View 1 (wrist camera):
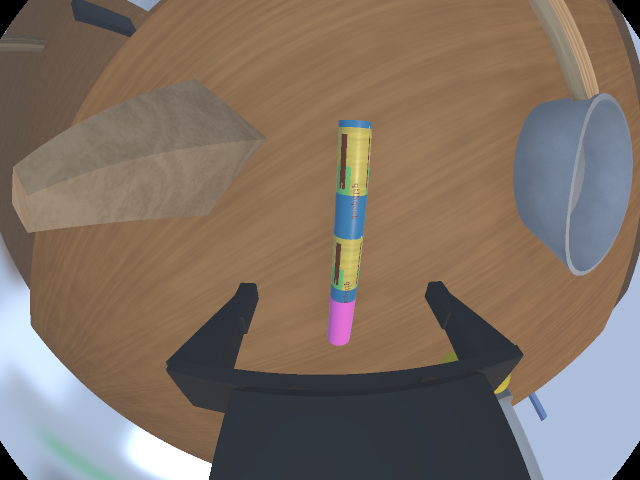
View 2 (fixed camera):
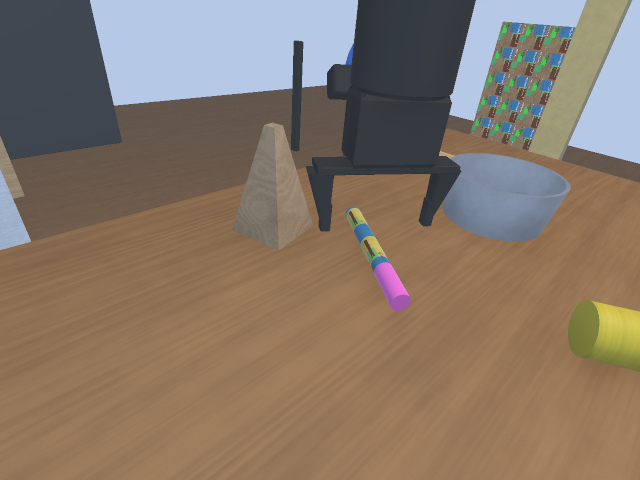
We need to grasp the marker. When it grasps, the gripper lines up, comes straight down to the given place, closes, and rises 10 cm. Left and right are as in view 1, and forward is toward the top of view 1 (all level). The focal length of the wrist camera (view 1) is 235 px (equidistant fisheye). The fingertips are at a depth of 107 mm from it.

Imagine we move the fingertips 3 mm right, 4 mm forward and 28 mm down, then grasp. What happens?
It's held firmly, and lifts cleanly.

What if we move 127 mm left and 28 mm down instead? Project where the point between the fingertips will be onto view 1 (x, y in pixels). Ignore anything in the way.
(152, 258)

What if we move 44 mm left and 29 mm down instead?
(264, 261)

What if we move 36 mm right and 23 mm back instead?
(408, 322)
